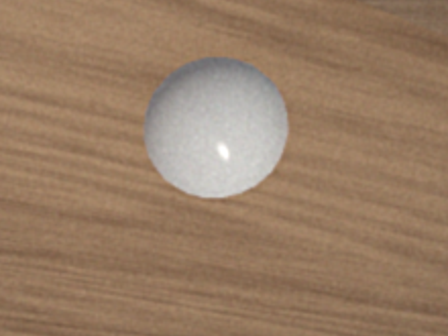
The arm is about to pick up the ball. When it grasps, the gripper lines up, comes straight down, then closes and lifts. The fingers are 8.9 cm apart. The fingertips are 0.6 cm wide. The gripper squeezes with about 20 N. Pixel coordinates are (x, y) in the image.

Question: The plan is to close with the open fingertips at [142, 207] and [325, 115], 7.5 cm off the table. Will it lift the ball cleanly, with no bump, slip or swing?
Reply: No.
